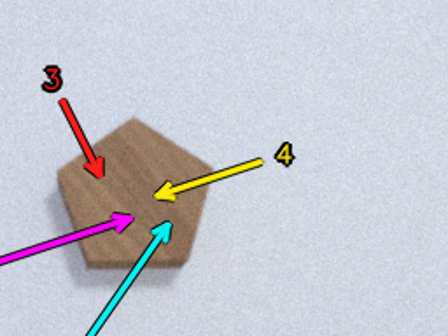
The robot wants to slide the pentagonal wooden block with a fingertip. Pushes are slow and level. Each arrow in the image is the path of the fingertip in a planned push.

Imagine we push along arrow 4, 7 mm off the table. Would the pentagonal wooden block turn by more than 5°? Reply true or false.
false
